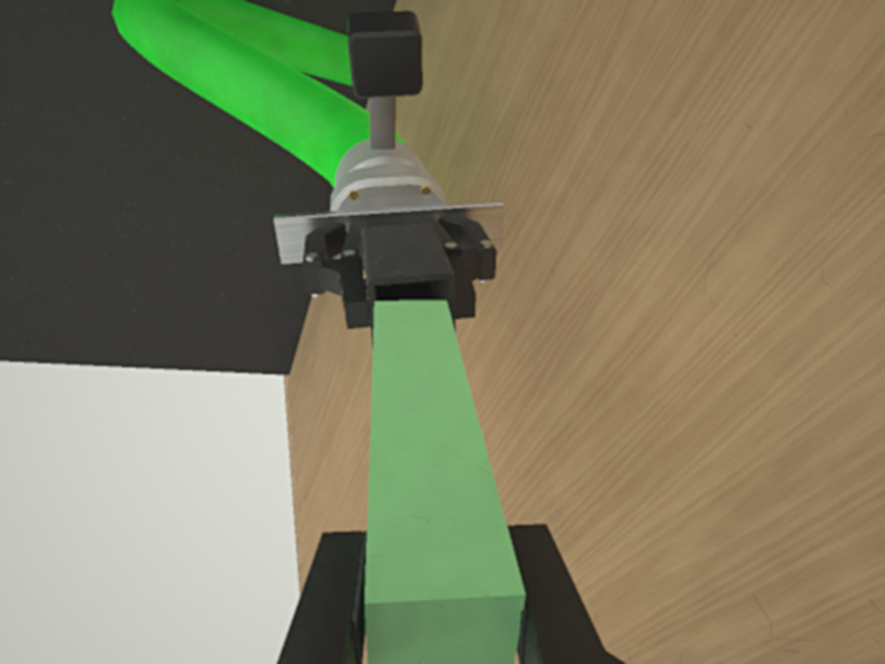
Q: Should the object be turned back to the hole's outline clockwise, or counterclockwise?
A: counterclockwise

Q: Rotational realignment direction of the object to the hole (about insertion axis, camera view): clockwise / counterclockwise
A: counterclockwise

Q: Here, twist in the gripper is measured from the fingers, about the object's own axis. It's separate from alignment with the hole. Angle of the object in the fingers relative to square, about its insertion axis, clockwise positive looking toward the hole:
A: +3°

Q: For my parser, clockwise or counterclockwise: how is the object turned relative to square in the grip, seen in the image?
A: clockwise

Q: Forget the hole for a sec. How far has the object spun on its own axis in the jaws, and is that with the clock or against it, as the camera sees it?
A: 3 degrees with the clock

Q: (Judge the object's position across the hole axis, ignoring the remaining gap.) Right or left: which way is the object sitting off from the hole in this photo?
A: left

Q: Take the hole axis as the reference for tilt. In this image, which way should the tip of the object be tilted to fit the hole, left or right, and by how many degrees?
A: Left, 3 degrees

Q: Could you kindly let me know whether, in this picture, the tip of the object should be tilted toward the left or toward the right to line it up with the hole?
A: The tip should be tilted toward the left.

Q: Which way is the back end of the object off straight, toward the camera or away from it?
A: Toward the camera, by 5°.
